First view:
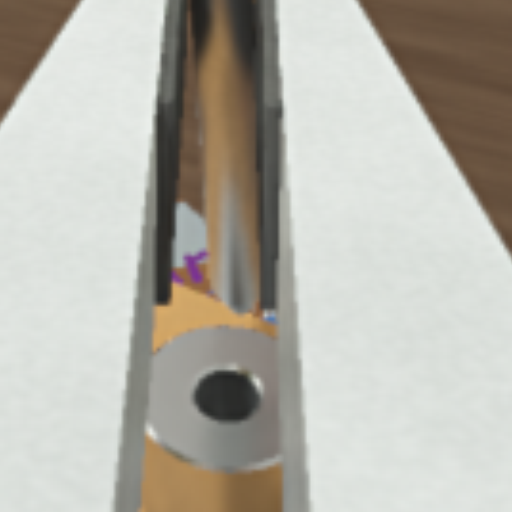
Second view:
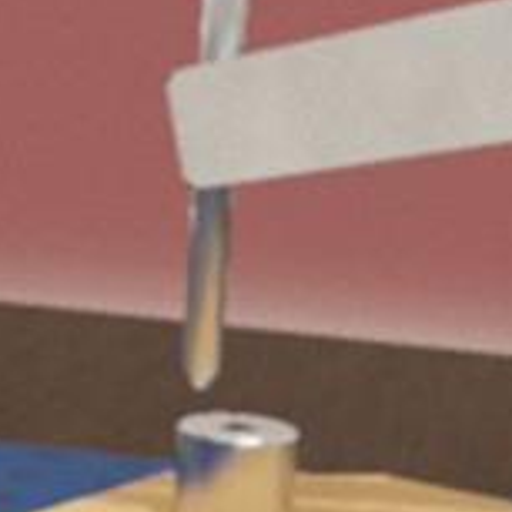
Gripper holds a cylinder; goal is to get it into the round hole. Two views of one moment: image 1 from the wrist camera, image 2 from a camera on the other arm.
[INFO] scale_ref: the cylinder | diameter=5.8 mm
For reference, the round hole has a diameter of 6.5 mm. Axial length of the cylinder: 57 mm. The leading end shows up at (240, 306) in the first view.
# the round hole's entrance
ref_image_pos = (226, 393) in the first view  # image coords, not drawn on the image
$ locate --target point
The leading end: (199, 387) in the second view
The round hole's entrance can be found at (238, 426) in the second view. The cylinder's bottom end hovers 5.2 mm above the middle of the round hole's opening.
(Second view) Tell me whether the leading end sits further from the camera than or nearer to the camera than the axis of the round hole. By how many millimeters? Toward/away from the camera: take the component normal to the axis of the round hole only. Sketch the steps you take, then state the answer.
The second view: leading end at (199, 387), round hole at (238, 426)
The first view: leading end at (240, 306), round hole at (226, 393)
Let g be the gap along the axis, d the offset away from the second view's camera, and s the offset to the right in the second view
s ≈ -6.3 mm
In the second view it looks 5.4 mm out along the axis: 0.98 g + 0.21 d = 5.4
In the first view it looks 1.4 mm across the axis (right is positive): 1.0 d + 0.04 s = 1.4
Solving: g = 5.2 mm, d = 1.7 mm
=> 1.7 mm further
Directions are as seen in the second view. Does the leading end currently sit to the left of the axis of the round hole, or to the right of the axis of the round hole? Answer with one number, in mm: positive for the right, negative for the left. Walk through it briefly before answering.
Leading end at (199, 387), round hole at (238, 426)
Gap along the axis ≈ 5.2 mm
Pushed straight in, it lands at (197, 421)
Its miss has a component of 41.7 px to the left
Scale that way ≈ 6.66 px/mm
Offset = 41.7 / 6.66 = 6.3 mm
=> -6.3
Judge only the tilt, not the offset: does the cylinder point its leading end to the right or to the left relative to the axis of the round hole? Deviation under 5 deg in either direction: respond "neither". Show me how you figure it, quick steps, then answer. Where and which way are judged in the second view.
Leading end at (199, 387)
50 mm back along its center line: (223, 36)
If it were straight, that would be at (226, 36)
The difference has a component of 3.0 px to the left
At about 7.14 px/mm, that's 3.0 / 7.14 = 0.4 mm
Its tail end leans asin(0.4 / 50) = 0° that way
=> neither
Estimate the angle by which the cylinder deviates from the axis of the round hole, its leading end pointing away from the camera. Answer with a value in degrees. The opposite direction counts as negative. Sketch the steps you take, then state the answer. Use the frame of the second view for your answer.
If it were straight, the cylinder would be seen about 79° from end-on
It's seen about 76° from end-on
Its tail end leans 79 - 76 = 3° nearer to the camera, so its leading end points further from the camera
=> +3
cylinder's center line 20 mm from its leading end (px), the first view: (230, 153)
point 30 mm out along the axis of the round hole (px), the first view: (224, 161)
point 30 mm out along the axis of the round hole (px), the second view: (255, 223)
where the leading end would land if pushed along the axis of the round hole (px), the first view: (240, 343)
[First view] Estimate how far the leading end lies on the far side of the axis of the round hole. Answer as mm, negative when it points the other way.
+6.3
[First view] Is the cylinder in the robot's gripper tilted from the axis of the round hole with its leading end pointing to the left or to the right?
right
